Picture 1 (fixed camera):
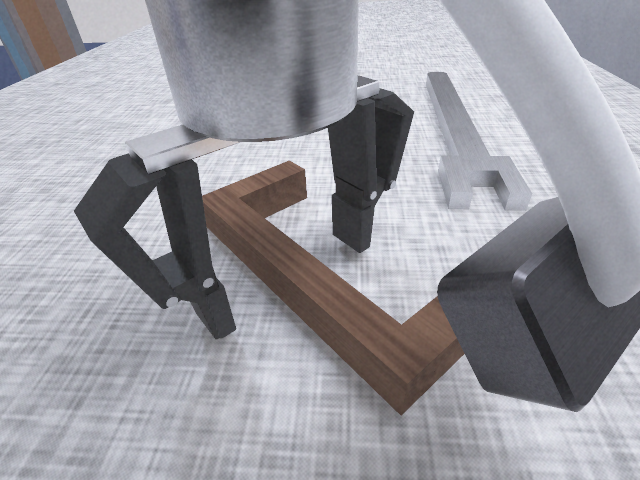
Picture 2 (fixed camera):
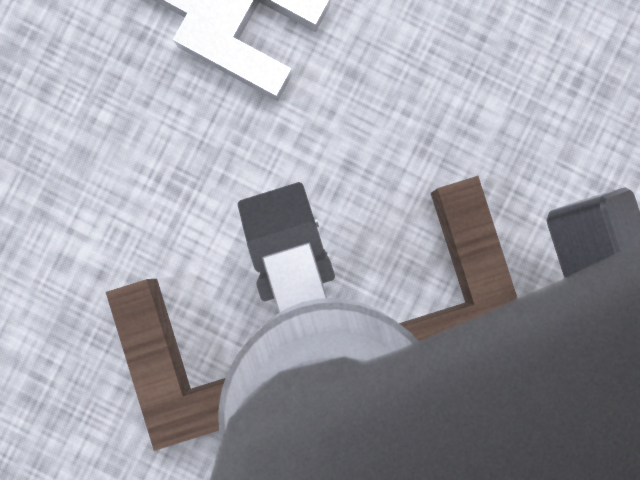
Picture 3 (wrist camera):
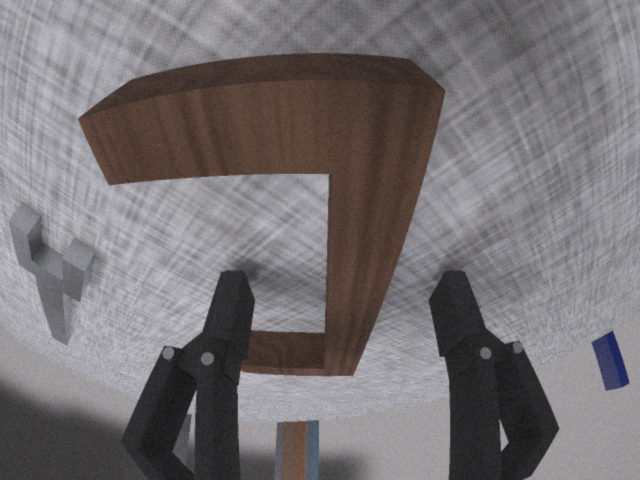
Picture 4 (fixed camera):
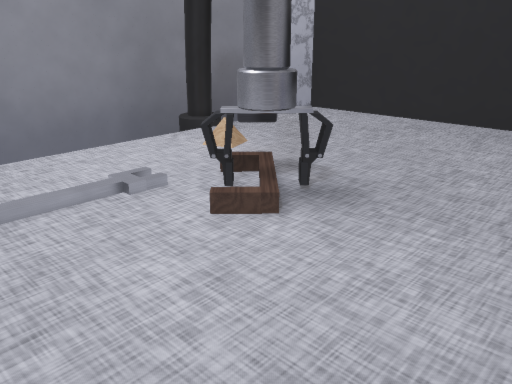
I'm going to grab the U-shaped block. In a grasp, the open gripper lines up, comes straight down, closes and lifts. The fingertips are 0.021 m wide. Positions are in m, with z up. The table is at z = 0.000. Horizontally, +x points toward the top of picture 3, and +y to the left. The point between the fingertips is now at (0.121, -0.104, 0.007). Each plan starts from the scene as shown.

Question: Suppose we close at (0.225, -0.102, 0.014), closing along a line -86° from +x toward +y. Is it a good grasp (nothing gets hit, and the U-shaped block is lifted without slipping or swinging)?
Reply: No

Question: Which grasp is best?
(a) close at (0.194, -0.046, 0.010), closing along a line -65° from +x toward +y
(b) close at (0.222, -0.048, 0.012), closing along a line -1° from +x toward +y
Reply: (b)

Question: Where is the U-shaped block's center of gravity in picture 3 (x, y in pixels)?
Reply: (315, 295)

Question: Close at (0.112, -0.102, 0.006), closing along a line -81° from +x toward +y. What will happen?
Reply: It's held firmly, and lifts cleanly.

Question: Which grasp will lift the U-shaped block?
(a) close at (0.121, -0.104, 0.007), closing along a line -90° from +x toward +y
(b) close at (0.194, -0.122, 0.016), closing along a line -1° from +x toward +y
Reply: (a)

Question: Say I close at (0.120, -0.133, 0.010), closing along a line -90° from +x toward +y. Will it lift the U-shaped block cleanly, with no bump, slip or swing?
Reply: Yes.

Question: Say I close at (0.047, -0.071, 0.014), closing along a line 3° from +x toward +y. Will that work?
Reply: Yes.

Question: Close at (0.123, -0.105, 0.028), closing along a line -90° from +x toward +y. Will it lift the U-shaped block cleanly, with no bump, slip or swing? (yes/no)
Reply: no

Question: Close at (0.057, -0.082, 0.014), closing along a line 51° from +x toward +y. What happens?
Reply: It's held firmly, and lifts cleanly.
